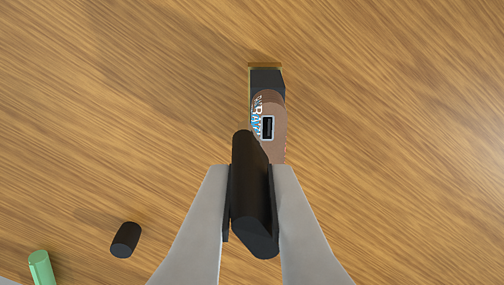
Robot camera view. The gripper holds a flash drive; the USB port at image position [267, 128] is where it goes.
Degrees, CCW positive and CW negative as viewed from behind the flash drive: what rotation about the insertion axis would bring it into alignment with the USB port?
-29°
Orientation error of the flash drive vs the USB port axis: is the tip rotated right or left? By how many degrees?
2° left
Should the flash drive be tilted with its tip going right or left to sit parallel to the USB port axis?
right
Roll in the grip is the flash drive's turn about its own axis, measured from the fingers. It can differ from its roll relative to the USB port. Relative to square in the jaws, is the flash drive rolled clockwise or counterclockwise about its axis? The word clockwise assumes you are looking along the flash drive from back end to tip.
counterclockwise
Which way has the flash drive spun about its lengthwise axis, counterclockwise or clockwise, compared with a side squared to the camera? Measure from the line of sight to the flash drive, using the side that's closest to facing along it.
counterclockwise
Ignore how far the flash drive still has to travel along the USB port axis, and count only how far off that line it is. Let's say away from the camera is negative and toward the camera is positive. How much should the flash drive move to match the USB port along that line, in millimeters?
-12.7 mm
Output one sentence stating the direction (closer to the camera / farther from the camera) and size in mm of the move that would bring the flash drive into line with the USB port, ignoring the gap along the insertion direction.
Move it 12.7 mm farther from the camera.
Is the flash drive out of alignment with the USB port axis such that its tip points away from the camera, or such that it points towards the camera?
towards
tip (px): [249, 132]
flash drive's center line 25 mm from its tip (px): [252, 171]
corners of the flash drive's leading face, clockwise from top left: [237, 123], [247, 118], [261, 141], [252, 145]
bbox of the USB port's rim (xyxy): [262, 117, 272, 139]
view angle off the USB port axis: 27°
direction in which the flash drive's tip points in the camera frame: [-0.03, -0.53, 0.85]
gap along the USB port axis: 28.3 mm
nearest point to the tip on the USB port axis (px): [270, 158]
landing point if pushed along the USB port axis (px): [250, 105]
